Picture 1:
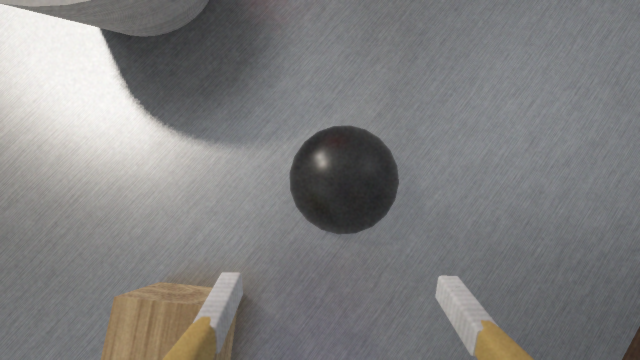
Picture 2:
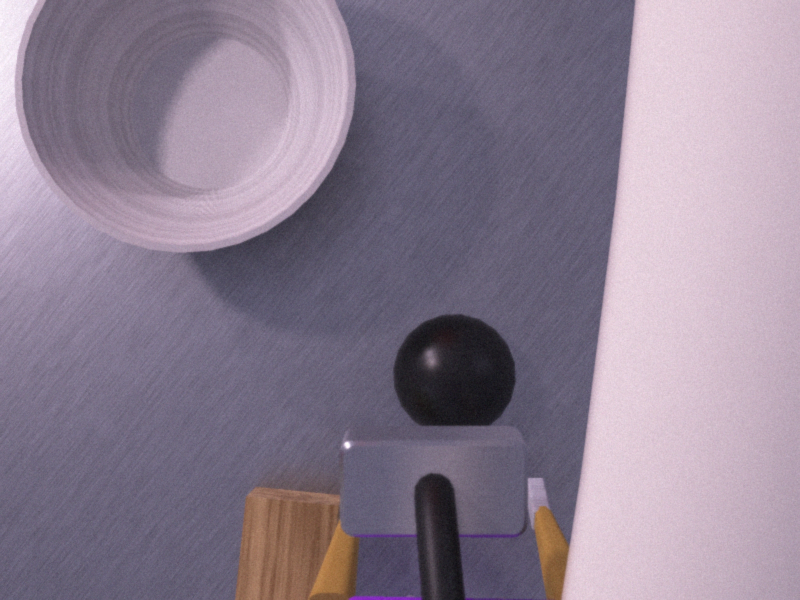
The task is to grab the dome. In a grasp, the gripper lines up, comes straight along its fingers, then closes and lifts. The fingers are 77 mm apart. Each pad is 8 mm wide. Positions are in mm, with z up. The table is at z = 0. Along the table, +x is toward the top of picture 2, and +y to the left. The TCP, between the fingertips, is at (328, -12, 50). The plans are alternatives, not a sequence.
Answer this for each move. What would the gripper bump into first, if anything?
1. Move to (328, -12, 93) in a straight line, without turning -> Nothing
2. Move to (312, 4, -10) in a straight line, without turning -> The wooden block
